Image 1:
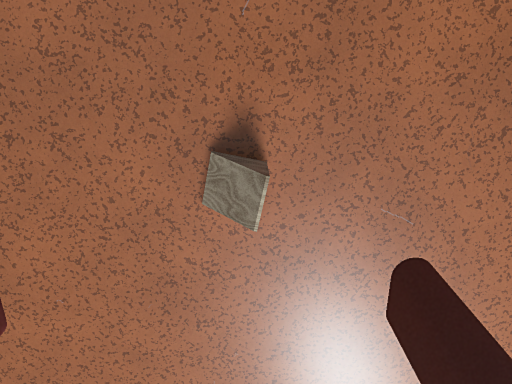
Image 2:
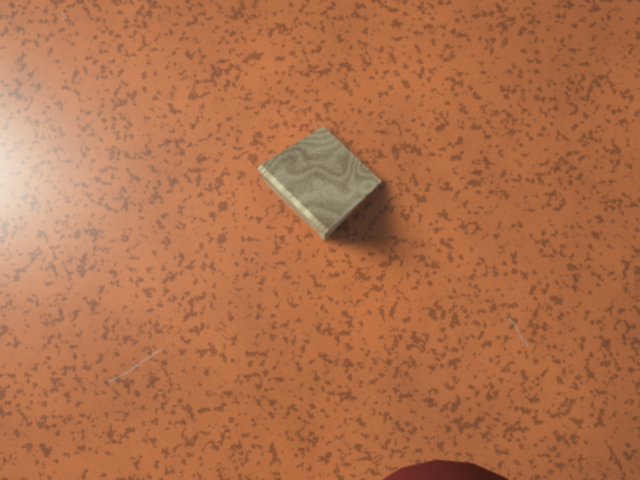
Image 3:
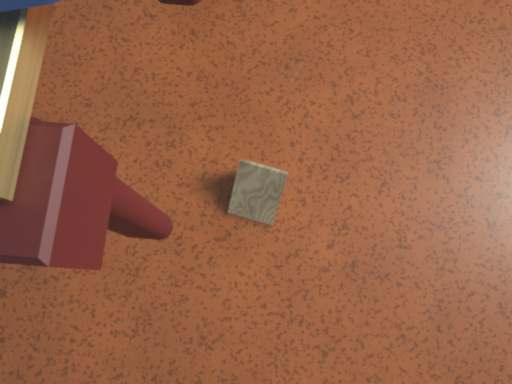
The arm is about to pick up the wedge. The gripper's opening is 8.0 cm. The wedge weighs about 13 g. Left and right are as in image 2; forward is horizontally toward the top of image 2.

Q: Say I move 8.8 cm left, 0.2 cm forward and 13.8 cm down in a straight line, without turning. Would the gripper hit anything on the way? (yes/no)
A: no
